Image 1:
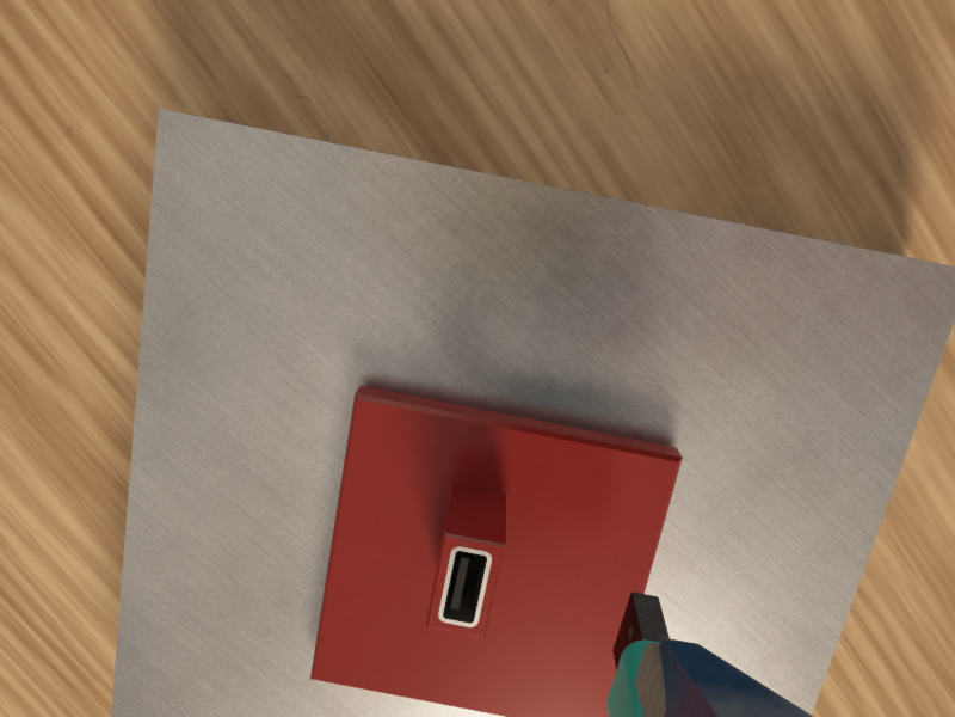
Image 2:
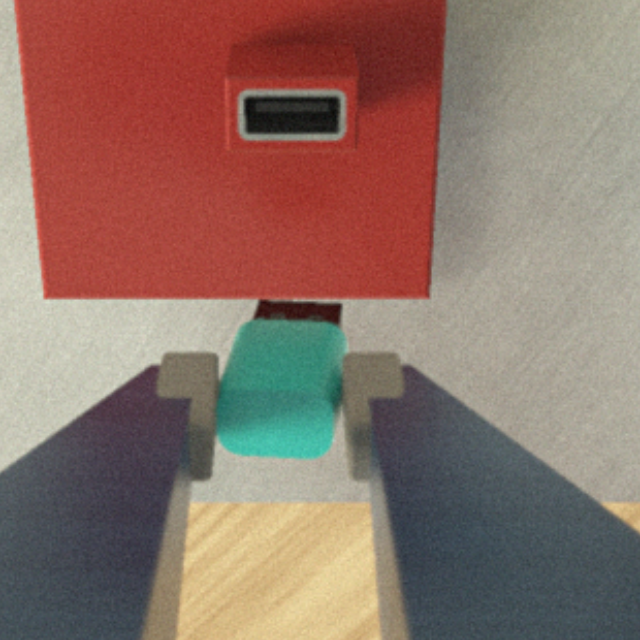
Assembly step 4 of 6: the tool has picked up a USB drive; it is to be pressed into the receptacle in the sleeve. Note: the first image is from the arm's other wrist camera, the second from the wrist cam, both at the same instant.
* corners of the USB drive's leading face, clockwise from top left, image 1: (631, 590), (659, 595), (639, 655), (612, 649)
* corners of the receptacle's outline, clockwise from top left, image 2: (243, 95), (340, 95), (339, 134), (244, 134)
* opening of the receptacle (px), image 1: (464, 587)
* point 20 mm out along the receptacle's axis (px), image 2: (292, 159)
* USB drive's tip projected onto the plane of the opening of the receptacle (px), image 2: (300, 306)
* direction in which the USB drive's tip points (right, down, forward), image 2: [0.11, -0.45, 0.88]
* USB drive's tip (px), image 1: (635, 623)
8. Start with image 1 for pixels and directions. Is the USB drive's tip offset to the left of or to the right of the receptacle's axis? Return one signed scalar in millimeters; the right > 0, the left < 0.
27.0
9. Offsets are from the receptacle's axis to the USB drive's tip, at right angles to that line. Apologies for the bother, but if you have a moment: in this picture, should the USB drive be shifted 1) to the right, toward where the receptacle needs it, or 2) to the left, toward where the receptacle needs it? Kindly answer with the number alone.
2
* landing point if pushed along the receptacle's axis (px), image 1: (632, 613)
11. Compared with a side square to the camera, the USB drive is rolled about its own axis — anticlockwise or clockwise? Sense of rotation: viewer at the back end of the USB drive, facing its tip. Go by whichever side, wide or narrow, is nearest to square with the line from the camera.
clockwise
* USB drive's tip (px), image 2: (300, 315)
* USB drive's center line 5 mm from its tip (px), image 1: (639, 645)
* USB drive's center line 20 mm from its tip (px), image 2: (284, 380)
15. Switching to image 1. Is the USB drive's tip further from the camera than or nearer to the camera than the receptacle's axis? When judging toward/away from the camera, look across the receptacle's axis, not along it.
further
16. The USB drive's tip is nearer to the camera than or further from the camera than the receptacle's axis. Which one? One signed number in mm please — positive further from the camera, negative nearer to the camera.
7.0
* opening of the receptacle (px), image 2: (292, 115)
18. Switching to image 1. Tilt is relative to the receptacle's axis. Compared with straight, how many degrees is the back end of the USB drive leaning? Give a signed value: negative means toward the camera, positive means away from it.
+6°
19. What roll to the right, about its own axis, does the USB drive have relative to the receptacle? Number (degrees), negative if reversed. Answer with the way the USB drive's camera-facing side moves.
0
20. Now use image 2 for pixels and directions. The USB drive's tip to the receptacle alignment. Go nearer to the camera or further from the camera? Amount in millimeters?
nearer, 27.8 mm
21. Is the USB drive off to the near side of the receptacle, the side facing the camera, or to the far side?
far
